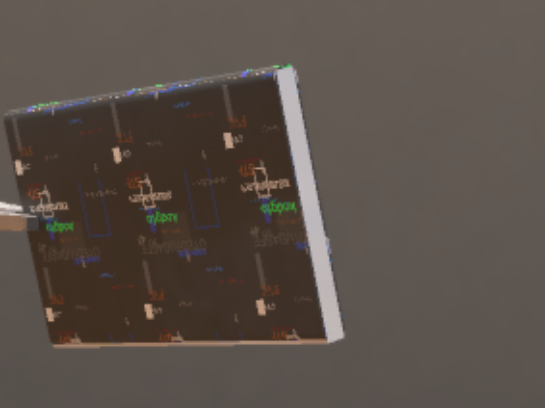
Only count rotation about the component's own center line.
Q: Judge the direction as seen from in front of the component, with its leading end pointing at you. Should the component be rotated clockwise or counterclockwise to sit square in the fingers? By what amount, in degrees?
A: Clockwise, 11°
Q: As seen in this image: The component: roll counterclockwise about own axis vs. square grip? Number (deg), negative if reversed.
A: 11
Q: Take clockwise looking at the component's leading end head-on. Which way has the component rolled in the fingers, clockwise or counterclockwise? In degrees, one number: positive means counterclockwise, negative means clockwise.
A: 11
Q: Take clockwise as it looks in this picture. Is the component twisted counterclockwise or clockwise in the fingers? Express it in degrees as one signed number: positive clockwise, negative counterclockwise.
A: -11
